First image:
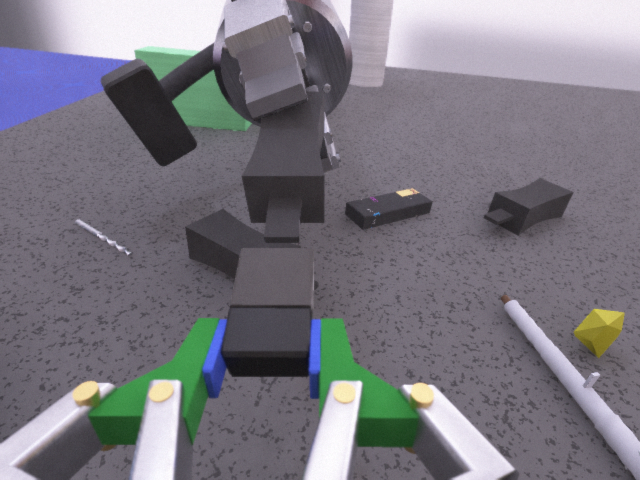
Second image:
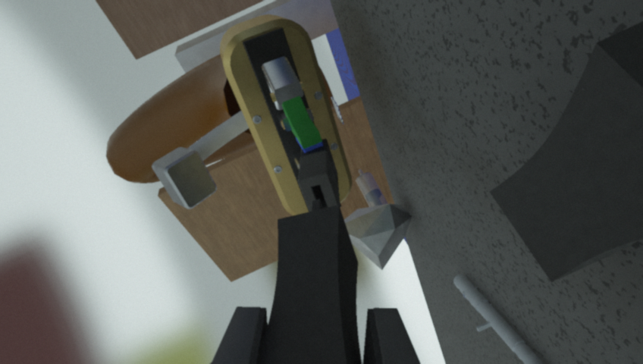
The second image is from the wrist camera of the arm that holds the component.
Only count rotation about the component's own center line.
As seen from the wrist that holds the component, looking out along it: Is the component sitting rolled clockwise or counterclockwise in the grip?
Counterclockwise

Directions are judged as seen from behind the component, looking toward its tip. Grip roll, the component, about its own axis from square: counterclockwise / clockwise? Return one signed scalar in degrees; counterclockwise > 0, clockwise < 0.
17

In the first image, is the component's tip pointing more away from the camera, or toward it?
Toward
